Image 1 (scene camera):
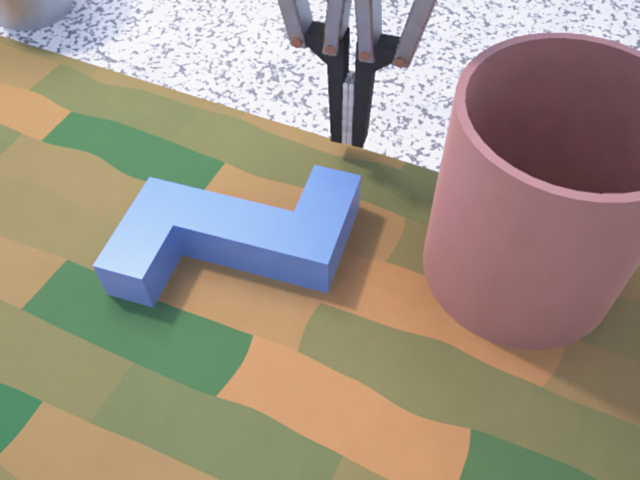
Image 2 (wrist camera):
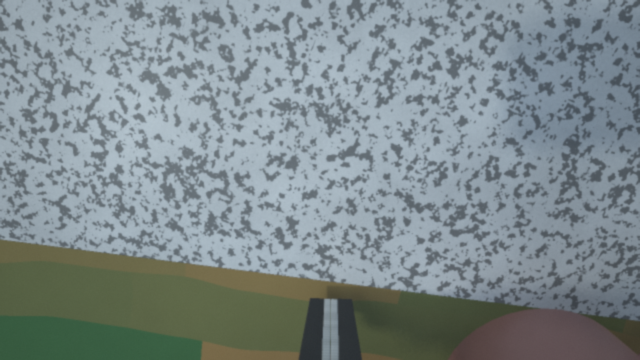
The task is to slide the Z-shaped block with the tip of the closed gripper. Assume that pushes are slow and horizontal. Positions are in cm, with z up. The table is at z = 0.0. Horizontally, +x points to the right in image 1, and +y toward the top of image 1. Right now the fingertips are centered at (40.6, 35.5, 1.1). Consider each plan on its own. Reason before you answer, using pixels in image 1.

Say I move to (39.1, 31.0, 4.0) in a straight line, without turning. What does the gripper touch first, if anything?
Path of the gripper's tip: (349, 137) to (320, 160)
Height above the table: 1.1 cm to 4.0 cm
Nothing is in the way.
Answer: Nothing

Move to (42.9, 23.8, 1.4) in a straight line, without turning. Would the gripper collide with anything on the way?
Path of the gripper's tip: (349, 137) to (418, 343)
Height above the table: 1.1 cm to 1.4 cm
After 3.3 cm, a finger hits the Z-shaped block at (345, 172).
Answer: Yes

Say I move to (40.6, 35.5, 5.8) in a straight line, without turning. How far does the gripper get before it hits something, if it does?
Path of the gripper's tip: (349, 137) to (352, 59)
Height above the table: 1.1 cm to 5.8 cm
Nothing is in the way.
Answer: All the way

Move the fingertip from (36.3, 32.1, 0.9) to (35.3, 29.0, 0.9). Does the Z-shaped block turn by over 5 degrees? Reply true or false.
Center of mass: (236, 233)
Path: (261, 191) to (234, 245)
Looking along the push, its line passes 0.1 cm left of the center of mass.
That leaves almost no lever to turn it.
Answer: false

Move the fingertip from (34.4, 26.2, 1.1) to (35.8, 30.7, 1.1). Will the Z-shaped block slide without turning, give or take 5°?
Center of mass: (236, 233)
Path: (205, 296) to (247, 211)
The line of the push goes through the center of mass.
That leaves almost no lever to turn it.
Answer: Yes.
